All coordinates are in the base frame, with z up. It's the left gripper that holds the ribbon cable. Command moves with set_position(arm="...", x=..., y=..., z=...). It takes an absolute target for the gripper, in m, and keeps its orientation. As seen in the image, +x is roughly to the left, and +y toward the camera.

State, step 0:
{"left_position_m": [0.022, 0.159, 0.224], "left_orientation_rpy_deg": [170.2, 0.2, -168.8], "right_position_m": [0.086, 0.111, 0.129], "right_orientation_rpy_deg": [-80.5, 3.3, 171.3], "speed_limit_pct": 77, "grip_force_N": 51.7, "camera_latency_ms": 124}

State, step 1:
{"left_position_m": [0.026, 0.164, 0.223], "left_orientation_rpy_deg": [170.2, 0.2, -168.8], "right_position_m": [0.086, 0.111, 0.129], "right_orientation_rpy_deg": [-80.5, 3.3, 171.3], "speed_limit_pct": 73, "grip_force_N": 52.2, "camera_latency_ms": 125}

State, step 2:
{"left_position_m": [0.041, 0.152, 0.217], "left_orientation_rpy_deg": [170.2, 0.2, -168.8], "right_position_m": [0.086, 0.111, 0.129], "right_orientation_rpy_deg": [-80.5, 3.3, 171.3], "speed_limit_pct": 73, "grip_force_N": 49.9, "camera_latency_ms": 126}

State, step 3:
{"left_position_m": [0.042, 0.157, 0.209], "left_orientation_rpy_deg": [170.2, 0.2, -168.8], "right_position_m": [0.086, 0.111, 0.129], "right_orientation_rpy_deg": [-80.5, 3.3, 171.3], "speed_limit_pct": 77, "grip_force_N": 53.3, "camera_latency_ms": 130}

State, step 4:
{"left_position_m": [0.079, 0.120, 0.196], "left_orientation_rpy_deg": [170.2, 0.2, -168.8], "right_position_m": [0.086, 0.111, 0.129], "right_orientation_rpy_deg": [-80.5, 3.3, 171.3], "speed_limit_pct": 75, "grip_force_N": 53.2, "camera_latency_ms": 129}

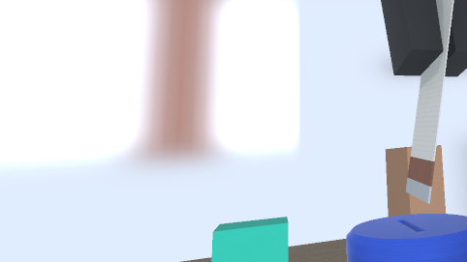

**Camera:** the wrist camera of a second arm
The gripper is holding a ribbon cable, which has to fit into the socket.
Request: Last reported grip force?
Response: 53.2 N
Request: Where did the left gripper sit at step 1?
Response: [0.026, 0.164, 0.223]
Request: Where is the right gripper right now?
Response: [0.086, 0.111, 0.129]
